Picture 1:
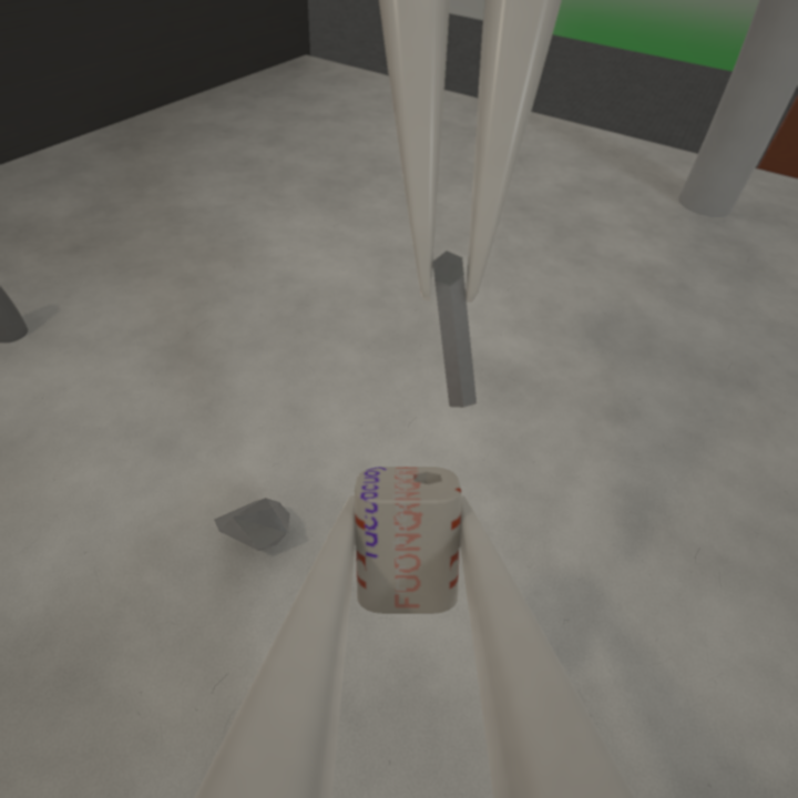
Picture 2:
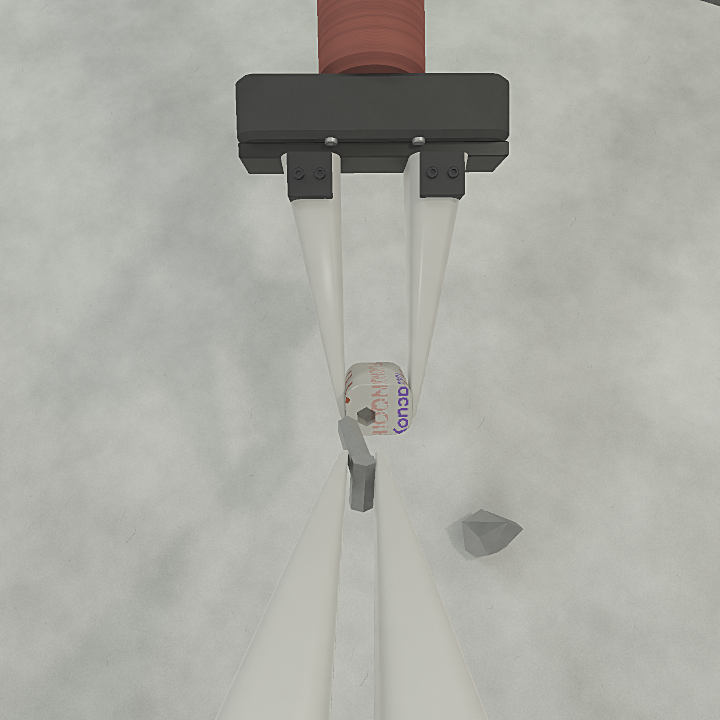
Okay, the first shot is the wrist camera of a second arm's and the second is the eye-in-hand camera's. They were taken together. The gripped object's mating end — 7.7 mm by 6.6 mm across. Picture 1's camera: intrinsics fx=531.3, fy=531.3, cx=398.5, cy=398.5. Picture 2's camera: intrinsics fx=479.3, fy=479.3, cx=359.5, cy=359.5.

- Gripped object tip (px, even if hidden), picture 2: (347, 425)
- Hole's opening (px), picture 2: (366, 416)
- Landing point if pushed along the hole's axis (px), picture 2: (346, 403)
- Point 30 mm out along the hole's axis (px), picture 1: (429, 366)
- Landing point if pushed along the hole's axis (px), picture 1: (459, 487)
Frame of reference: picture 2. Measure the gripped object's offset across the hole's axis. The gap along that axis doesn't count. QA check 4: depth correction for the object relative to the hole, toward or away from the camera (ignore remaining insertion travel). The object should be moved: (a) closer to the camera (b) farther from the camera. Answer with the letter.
b
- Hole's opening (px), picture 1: (427, 477)
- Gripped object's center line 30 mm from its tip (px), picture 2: (361, 467)
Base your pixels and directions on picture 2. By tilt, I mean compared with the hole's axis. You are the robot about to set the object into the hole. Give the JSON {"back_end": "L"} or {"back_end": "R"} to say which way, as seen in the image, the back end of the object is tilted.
{"back_end": "R"}
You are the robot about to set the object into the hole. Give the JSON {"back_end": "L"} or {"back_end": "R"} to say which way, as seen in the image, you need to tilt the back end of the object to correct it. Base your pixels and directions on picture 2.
{"back_end": "L"}
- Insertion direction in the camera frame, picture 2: [-0.04, -0.27, 0.96]
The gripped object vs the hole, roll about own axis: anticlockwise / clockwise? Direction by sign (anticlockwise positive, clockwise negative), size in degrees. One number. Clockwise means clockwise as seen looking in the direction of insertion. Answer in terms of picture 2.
-4
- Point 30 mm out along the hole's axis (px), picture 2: (370, 450)
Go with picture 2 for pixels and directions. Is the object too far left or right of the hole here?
left
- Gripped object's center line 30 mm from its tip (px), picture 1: (449, 278)
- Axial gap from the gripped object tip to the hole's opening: 0.0220 m
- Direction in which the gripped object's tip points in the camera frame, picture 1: [0.13, 0.96, 0.24]
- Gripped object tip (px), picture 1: (462, 404)
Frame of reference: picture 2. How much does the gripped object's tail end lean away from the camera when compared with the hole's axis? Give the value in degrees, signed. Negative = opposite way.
2
